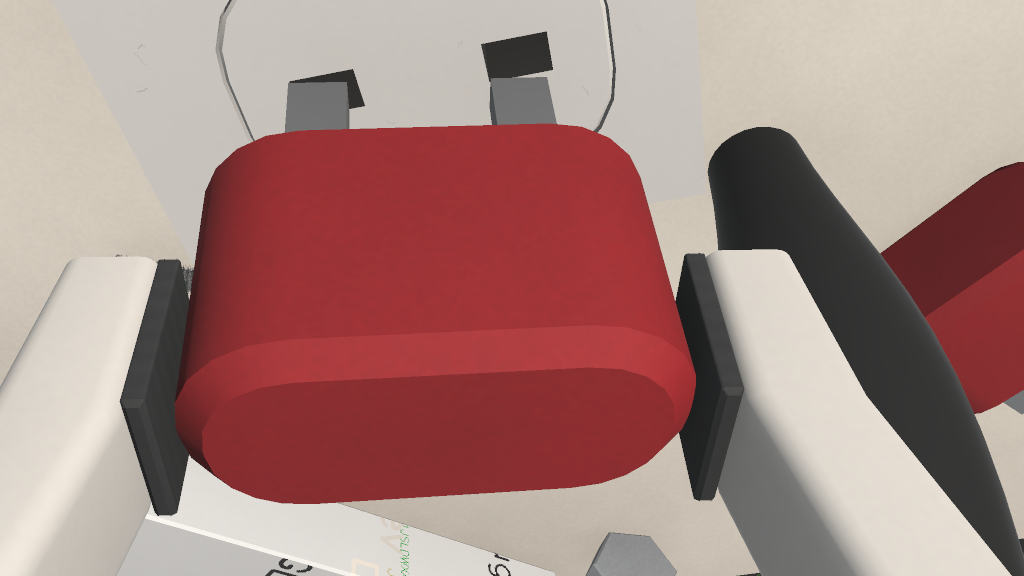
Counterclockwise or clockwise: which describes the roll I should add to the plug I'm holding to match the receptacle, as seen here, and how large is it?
Counterclockwise, 12.1°.
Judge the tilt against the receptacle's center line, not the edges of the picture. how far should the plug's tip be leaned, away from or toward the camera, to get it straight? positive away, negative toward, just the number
+2.0°
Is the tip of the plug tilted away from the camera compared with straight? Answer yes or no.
no
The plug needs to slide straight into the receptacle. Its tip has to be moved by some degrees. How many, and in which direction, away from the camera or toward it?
2.0 degrees, away from the camera.
